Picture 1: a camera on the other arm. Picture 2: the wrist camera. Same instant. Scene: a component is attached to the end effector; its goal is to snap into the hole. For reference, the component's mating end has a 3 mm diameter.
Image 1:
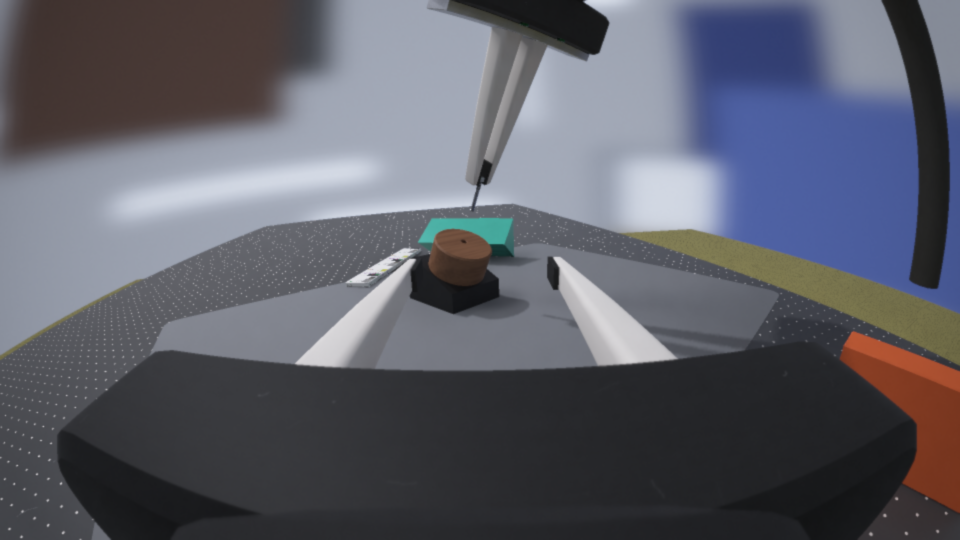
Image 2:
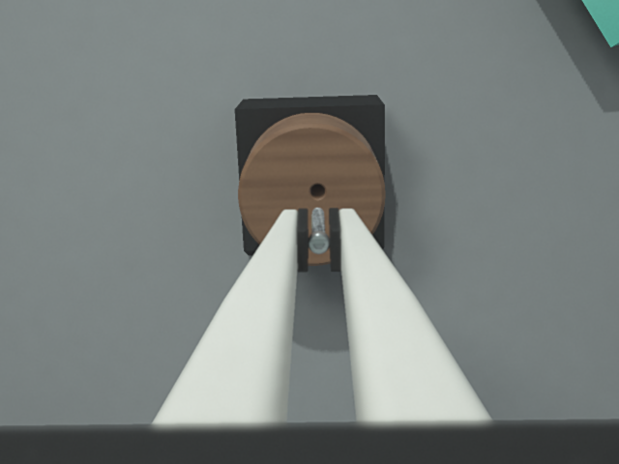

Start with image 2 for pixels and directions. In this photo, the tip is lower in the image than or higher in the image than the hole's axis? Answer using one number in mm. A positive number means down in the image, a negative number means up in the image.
-0.6
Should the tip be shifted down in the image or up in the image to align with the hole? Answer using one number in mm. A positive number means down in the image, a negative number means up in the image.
+0.6
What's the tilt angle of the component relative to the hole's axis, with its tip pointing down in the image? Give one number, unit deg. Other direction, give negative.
0
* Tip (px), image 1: (471, 210)
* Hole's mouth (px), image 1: (464, 241)
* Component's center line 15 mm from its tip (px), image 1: (477, 191)
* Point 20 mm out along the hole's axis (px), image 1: (470, 216)
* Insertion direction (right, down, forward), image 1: [-0.26, 0.81, 0.53]
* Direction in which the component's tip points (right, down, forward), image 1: [-0.25, 0.81, 0.53]
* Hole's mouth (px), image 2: (317, 191)
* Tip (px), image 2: (318, 213)
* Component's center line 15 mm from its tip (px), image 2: (318, 230)
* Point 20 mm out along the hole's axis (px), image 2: (318, 210)
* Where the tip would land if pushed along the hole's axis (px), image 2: (317, 189)
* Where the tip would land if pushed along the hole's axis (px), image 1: (463, 240)
